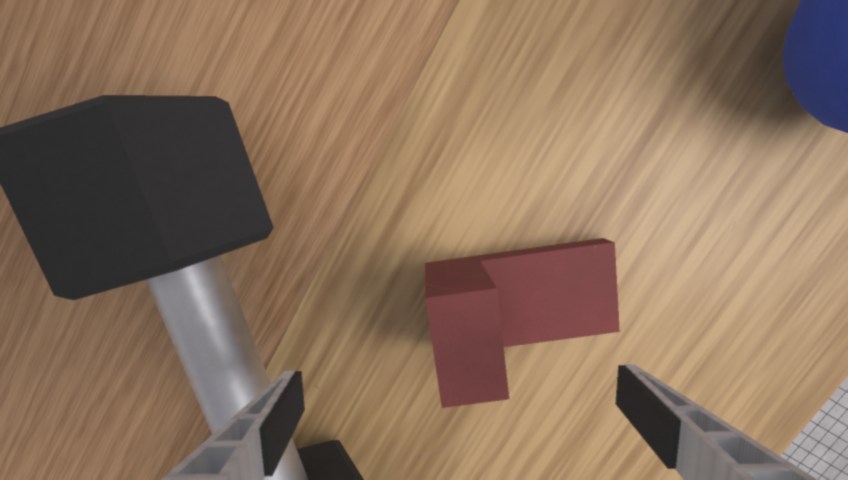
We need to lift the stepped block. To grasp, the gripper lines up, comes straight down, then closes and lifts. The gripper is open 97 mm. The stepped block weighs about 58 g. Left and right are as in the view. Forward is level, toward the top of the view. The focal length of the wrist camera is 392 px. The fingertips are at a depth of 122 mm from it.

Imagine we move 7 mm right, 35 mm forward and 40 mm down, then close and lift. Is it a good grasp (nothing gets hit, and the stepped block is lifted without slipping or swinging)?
No.

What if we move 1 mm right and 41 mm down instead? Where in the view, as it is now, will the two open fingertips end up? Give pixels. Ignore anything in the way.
(335, 335) and (570, 330)

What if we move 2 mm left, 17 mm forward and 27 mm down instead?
(316, 308) and (578, 303)

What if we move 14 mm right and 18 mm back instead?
(352, 442) and (656, 436)

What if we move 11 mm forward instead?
(301, 358) and (619, 352)

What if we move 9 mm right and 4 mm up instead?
(329, 397) and (651, 391)
